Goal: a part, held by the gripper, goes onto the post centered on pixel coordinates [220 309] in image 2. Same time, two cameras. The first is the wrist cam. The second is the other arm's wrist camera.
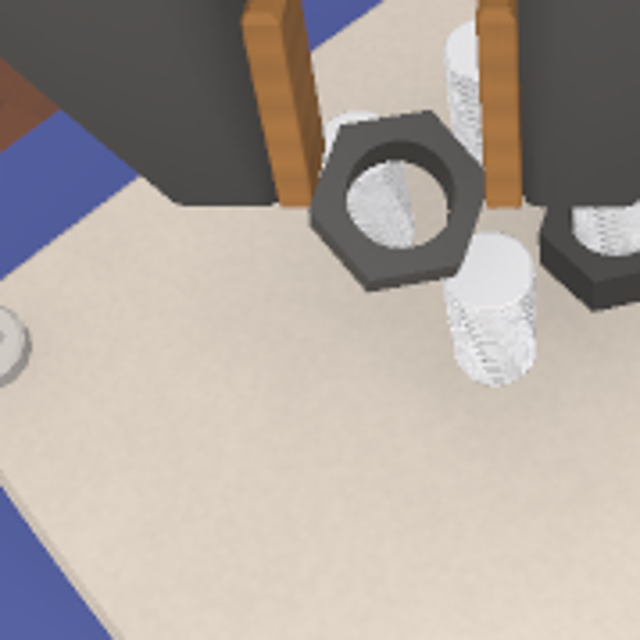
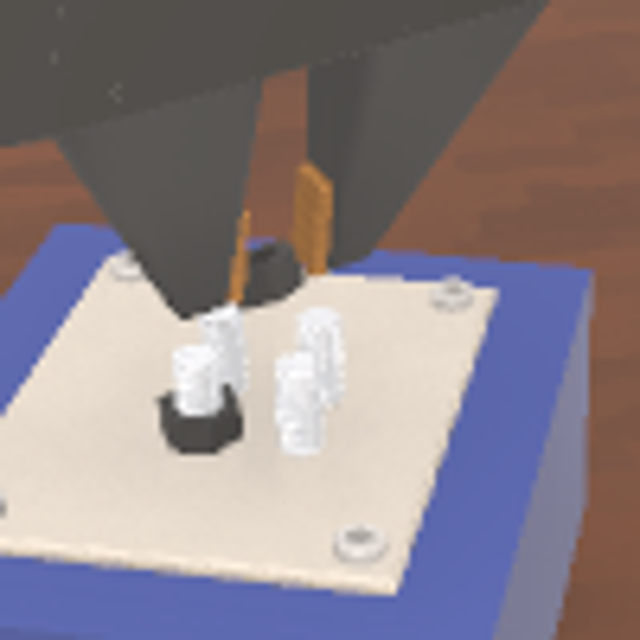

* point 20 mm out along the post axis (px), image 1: (470, 79)
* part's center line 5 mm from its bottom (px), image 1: (400, 194)
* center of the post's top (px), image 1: (488, 269)
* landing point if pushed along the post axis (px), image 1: (399, 227)
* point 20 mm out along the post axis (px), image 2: (210, 173)
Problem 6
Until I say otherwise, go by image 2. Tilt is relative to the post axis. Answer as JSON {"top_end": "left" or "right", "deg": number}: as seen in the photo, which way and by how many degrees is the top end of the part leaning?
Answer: {"top_end": "left", "deg": 18}
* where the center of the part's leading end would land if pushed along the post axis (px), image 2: (270, 305)
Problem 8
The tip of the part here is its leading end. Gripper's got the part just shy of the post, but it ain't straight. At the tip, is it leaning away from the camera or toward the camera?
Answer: Toward
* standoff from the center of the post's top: 1.9 mm
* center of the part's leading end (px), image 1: (396, 211)
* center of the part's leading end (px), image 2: (269, 293)
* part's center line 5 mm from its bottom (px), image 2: (256, 259)
